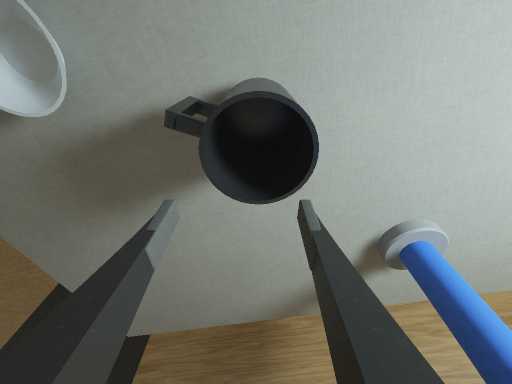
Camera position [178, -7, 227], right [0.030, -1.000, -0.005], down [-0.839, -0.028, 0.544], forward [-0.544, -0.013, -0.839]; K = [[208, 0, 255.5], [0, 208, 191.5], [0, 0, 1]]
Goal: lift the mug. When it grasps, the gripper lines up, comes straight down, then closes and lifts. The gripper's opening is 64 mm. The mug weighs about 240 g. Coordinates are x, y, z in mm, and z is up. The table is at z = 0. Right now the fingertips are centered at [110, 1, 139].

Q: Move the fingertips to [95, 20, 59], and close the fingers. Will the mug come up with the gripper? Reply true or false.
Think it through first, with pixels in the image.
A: Open fingertips: [187, 166] and [258, 166]
Their height above the table: 59 mm
Way in: clear.
The fingers overlap it by 35 mm from their tips.
Width at the pads: 13 mm
Once gripped, the pads press on it head-on.
Weight: about 240 g
Center of mass: [252, 130], 36 mm horizontally from the middle of where it's gripped
The pads can hold that.
Answer: true
